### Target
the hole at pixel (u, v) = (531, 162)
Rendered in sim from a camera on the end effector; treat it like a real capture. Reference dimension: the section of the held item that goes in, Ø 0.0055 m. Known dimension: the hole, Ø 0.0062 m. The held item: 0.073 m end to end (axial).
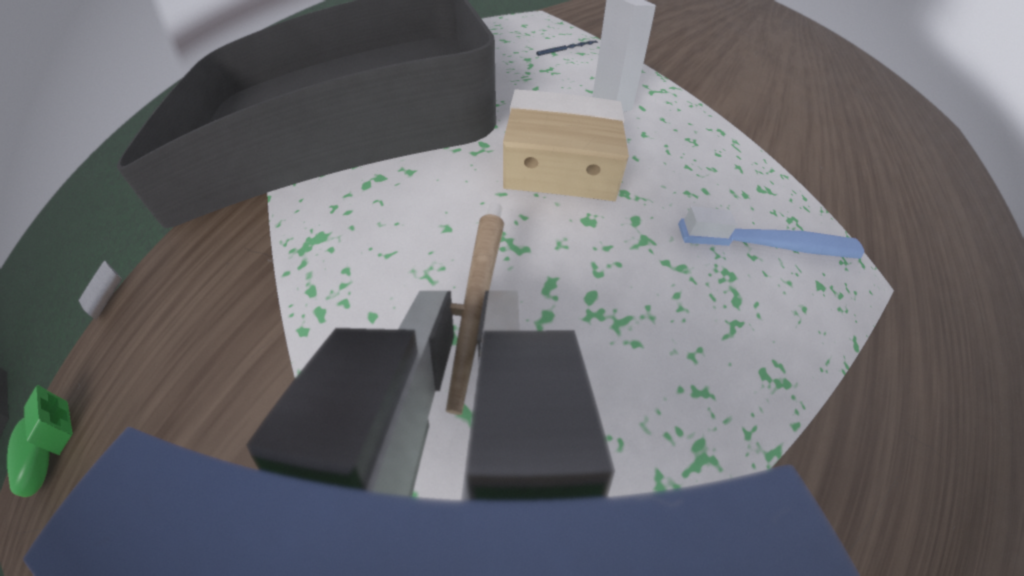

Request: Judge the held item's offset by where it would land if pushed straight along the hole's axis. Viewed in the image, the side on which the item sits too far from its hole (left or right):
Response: Left
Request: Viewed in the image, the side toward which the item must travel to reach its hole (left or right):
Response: Right
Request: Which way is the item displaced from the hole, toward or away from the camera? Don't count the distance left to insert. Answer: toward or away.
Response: toward
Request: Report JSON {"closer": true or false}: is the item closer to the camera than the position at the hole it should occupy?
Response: {"closer": true}
